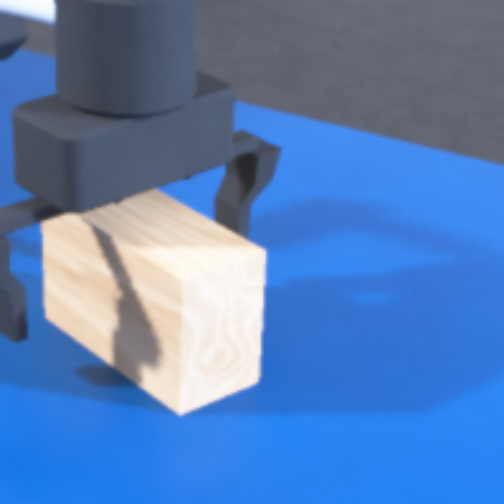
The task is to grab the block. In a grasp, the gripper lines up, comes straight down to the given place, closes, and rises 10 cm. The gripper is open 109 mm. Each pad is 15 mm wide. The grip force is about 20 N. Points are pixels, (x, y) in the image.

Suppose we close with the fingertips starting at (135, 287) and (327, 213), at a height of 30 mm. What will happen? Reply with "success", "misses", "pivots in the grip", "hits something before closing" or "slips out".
hits something before closing
